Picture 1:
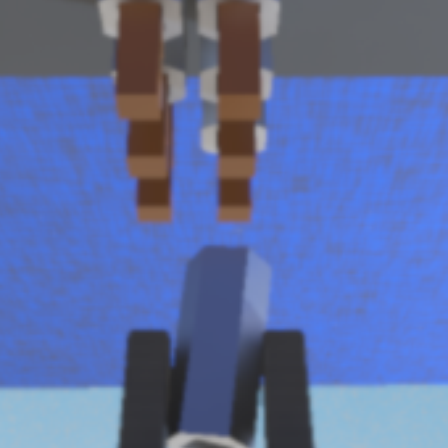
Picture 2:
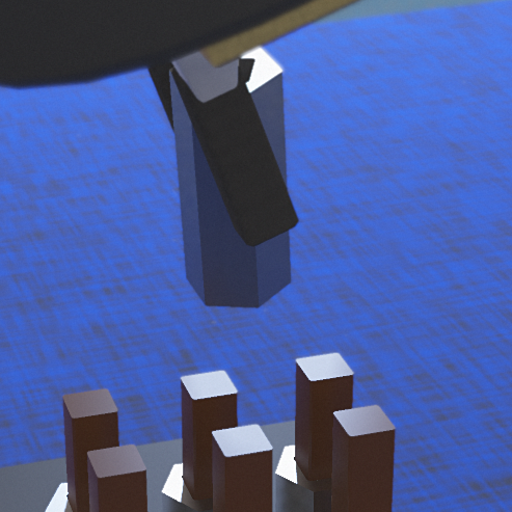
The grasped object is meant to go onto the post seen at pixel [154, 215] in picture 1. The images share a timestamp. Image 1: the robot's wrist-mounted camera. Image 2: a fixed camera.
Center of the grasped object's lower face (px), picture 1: (229, 264)
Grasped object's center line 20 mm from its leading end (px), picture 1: (215, 377)
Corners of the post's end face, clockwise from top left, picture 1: (135, 206), (170, 206), (172, 223), (138, 223)
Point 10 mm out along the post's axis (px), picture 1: (152, 265)
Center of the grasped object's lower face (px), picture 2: (238, 282)
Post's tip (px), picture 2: (364, 420)
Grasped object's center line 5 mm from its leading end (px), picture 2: (236, 250)
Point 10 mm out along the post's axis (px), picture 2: (366, 353)
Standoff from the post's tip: 15.6 mm
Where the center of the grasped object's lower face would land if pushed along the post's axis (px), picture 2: (238, 384)
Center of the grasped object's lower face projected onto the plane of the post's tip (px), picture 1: (228, 179)
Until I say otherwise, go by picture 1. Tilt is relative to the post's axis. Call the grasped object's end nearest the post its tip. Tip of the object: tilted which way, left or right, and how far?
6° to the right
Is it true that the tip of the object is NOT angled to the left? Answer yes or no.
yes
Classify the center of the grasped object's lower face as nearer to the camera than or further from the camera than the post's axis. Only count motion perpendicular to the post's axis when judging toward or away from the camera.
Nearer
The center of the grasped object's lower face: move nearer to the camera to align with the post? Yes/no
No
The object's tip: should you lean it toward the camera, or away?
toward
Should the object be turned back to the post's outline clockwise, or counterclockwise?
counterclockwise
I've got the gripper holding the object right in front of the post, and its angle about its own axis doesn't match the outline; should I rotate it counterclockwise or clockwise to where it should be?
Rotate it 26° counterclockwise.
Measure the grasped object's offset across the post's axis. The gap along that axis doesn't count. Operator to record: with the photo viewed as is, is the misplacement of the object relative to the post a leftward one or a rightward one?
Rightward
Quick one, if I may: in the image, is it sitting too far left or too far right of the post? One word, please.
right
